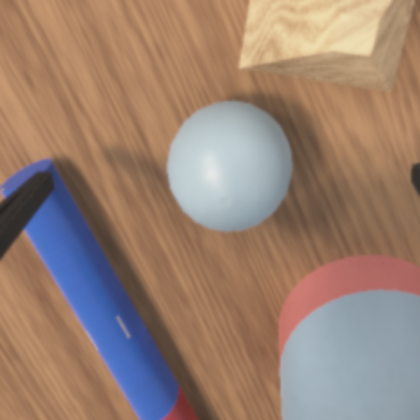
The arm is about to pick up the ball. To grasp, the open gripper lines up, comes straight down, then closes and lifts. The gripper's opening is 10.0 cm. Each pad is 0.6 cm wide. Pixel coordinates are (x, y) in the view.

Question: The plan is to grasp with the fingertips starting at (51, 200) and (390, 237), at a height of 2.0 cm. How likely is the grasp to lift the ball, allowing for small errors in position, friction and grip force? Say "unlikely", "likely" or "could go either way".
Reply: unlikely
